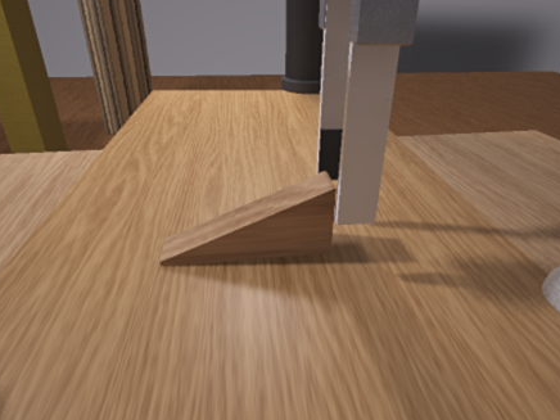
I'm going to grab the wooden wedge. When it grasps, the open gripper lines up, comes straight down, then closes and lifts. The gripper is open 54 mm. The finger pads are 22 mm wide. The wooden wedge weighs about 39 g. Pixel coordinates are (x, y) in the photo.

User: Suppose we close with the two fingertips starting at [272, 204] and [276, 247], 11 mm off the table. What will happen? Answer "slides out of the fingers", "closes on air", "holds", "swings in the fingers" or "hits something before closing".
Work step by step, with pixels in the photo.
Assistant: Way in: clear.
The fingers overlap it by 25 mm from their tips.
Width at the pads: 25 mm
Once gripped, the pads press on it head-on.
Weight: about 39 g
Center of mass: [270, 225], 3 mm horizontally from the middle of where it's gripped
The pads can hold that.
Answer: holds
